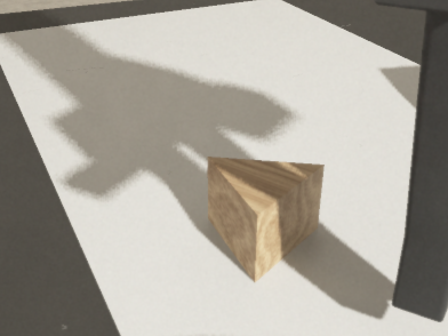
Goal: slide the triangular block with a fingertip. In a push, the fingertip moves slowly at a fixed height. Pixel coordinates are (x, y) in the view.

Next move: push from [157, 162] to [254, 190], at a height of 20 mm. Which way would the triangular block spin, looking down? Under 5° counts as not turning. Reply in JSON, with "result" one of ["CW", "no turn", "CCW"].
{"result": "CW"}
